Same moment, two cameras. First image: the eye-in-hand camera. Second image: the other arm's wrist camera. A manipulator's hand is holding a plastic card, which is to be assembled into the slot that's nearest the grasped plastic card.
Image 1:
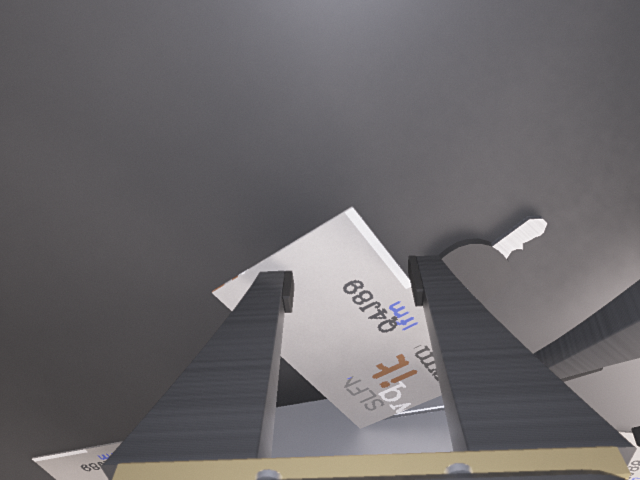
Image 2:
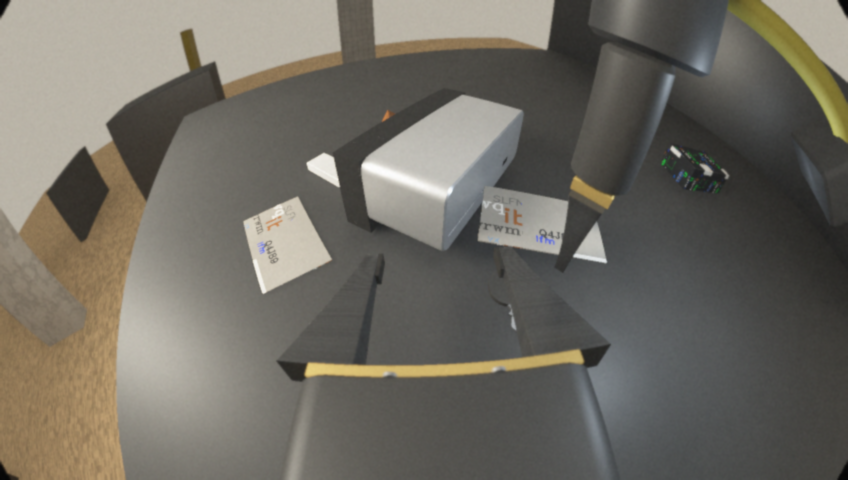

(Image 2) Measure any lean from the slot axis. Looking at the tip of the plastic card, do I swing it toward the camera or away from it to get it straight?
Away
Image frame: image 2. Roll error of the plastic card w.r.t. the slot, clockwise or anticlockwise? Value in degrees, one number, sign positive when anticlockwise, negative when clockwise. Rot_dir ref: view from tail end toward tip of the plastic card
1
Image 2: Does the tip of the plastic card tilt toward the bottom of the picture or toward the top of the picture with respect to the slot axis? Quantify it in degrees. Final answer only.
12° down
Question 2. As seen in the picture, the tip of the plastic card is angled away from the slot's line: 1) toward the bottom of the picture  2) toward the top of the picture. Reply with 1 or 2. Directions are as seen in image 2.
1
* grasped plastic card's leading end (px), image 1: (419, 403)
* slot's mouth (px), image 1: (427, 410)
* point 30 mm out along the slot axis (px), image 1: (413, 360)
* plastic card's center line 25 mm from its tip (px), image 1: (385, 366)
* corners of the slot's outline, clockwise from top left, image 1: (363, 419), (495, 398), (495, 401), (363, 421)
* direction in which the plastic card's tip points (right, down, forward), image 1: [0.58, 0.68, 0.44]
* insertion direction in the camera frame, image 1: [0.28, 0.79, 0.54]
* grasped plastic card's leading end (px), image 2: (481, 210)
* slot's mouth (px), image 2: (467, 210)
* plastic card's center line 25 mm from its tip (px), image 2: (518, 217)
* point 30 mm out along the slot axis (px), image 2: (508, 227)
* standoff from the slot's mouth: 9.0 mm
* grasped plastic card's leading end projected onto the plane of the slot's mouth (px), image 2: (469, 205)
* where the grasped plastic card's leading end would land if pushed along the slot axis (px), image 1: (423, 417)
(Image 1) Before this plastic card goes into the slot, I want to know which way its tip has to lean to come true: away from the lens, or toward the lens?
Away from the lens
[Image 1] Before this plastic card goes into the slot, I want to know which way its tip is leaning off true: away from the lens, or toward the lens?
Toward the lens
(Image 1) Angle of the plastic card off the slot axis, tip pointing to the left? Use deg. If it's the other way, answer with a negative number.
-19
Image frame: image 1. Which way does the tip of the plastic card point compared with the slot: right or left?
Right
